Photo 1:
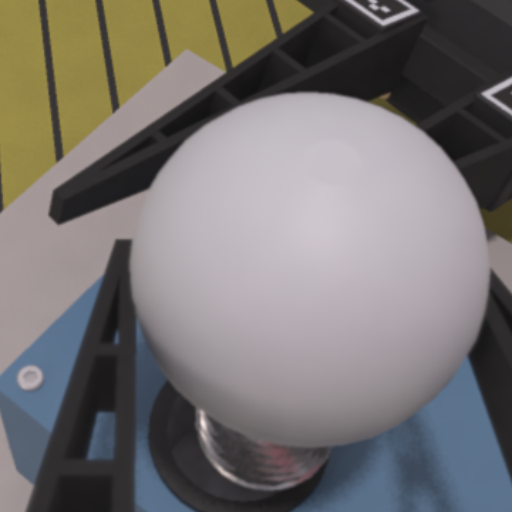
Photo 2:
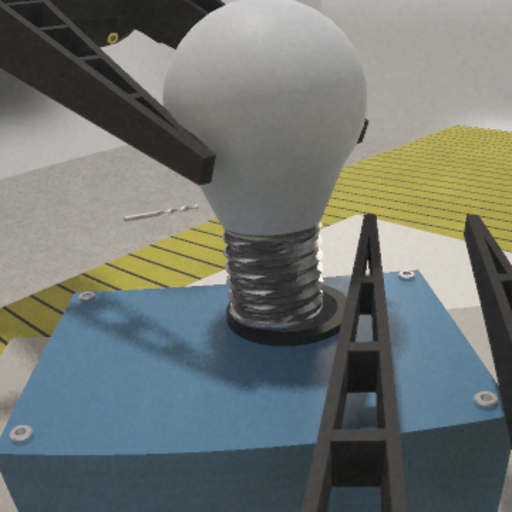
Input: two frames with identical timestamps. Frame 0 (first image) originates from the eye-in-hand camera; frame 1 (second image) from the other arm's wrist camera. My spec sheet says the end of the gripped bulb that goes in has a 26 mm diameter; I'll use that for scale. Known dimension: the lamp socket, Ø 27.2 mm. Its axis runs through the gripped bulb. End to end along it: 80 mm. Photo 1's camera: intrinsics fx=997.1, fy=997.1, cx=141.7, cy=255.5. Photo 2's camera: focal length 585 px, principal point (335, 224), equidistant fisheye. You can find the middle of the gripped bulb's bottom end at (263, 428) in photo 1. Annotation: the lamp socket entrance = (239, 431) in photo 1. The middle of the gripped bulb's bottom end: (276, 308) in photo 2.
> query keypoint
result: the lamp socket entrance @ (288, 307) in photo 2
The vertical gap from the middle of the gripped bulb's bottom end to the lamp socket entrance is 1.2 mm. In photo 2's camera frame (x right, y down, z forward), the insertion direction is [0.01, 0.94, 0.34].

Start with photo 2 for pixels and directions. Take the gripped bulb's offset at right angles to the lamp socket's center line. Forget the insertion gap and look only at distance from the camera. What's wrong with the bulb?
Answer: Too close to the camera.
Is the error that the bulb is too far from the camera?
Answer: No
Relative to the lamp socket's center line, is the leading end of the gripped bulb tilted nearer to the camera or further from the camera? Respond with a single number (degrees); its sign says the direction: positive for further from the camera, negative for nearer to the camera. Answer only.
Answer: 0
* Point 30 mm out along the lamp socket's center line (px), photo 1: (254, 357)
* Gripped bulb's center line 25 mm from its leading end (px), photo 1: (278, 368)
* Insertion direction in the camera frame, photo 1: [0.00, 0.55, 0.84]
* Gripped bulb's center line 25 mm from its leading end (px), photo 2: (271, 221)
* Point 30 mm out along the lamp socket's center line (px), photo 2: (283, 202)
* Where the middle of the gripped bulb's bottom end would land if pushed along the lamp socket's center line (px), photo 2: (277, 312)
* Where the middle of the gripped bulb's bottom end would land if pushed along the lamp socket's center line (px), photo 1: (262, 430)
